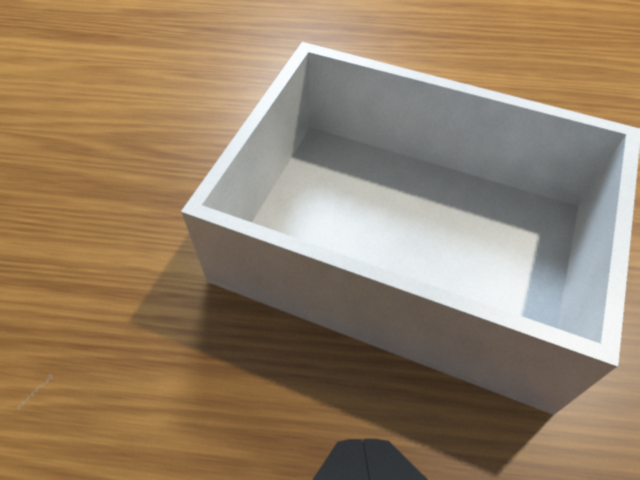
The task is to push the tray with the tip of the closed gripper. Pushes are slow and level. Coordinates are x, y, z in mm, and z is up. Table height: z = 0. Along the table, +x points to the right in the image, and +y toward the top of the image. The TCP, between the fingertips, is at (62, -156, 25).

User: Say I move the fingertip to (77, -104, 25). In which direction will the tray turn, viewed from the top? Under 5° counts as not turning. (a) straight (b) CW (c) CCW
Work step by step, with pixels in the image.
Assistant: The push goes from (362, 446) to (406, 256).
In the image, it goes mostly up.
The center of mass is at (412, 218). Projected to the push's height, it's at (417, 198).
The push's line passes through the center of mass.
Pushing up, through the center of mass, slides it with almost no turn.
Answer: a
